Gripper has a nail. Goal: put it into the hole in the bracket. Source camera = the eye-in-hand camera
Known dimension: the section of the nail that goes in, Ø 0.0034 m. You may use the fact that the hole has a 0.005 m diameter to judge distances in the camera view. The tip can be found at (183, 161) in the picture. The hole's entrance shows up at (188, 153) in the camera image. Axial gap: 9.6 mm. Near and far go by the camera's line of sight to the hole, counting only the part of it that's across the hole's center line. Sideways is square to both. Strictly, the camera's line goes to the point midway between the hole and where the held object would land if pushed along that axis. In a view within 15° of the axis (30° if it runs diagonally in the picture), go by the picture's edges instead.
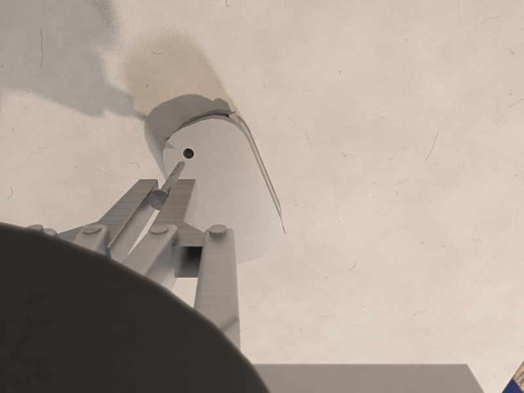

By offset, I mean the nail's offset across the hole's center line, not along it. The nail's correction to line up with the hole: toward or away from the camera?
Toward
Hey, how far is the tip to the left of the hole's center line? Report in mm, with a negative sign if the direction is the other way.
0.0
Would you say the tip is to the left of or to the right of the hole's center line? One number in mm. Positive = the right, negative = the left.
0.0
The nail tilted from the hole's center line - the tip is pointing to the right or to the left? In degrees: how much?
0°
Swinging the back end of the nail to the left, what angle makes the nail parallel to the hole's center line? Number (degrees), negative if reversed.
0
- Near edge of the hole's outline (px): (191, 149)
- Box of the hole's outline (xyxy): [183, 148, 193, 158]
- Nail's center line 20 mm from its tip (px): (173, 177)
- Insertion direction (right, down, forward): [0.00, -0.40, 0.92]
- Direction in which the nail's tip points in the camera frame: [0.00, -0.40, 0.92]
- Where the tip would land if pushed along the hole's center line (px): (187, 154)
